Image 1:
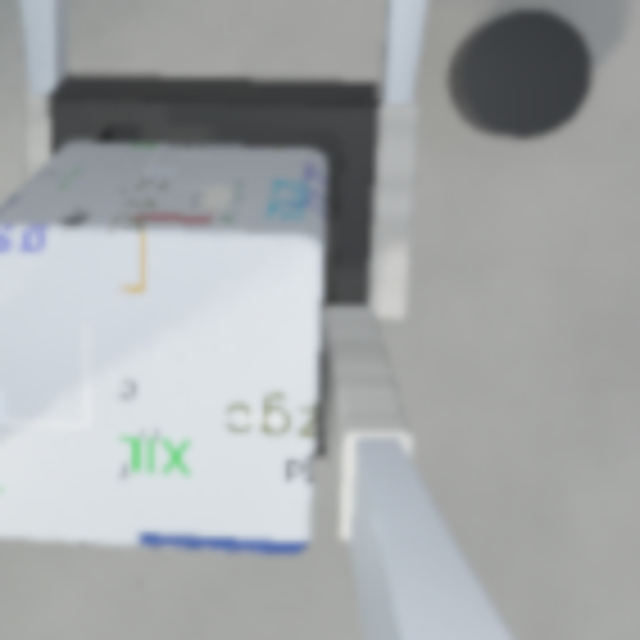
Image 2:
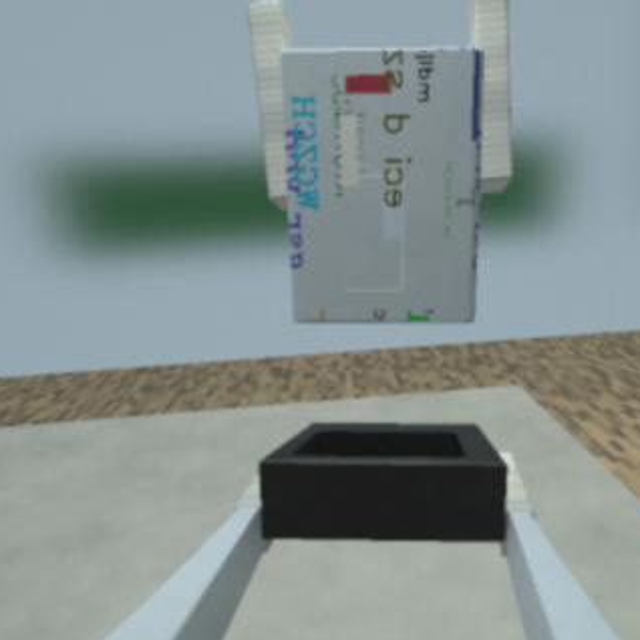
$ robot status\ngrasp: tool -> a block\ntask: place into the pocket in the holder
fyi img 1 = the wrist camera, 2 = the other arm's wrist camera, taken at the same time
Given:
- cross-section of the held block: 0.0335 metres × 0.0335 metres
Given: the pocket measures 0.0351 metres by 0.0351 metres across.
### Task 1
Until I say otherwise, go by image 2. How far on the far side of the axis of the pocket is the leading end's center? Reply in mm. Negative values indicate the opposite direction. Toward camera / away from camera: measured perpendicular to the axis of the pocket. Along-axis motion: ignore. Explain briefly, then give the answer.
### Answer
Image 2: leading end at [387, 321], pocket at [382, 442]
Image 1: leading end at [190, 274], pocket at [218, 242]
Let g be the gap along the axis, d the offset away from image 2's camera, and s the offset to the right in image 2
s ≈ 1.1 mm
In image 2 it looks 25.3 mm out along the axis: 0.99 g + 0.16 d = 25.3
In image 1 it looks 4.9 mm out along the axis: 0.33 g + 0.9 d + 0.28 s = 4.9
Solving: g = 26.3 mm, d = -4.5 mm
Answer: -4.5

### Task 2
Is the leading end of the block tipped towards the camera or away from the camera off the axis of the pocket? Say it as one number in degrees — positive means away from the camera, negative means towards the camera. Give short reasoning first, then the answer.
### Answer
Leading end at [387, 321]
30 mm back along its center line: [387, 161]
If it were straight, that would be at [388, 164]
The difference has a component of 2.9 px towards the camera
At about 1.56 px/mm, that's 2.9 / 1.56 = 1.9 mm
Its back end leans asin(1.9 / 30) = 4° that way, so its leading end points away from the camera
Answer: 4

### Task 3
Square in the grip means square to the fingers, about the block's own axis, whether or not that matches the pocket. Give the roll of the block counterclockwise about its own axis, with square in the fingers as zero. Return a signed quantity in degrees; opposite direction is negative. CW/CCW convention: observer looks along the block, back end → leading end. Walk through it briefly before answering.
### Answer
Across its leading end, its midline runs from [309, 320] to [466, 321]
Square in the fingers, that would run from [309, 320] to [466, 321]
So it's rolled about 0°
Answer: 0

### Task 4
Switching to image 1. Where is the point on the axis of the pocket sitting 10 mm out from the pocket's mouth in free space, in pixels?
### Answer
[212, 264]

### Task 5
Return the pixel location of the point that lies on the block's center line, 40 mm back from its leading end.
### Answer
[148, 385]

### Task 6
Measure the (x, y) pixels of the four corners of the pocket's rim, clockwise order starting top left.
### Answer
[98, 123], [343, 130], [332, 356], [103, 345]

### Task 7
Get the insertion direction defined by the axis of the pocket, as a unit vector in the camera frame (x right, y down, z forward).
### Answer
[0.11, -0.38, 0.92]

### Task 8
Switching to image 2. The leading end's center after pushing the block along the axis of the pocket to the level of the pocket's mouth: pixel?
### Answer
[387, 445]

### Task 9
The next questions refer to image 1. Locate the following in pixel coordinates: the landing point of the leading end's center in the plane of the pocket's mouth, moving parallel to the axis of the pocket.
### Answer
[209, 213]

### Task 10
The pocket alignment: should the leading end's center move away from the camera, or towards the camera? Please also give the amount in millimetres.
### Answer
Away, 3.9 mm
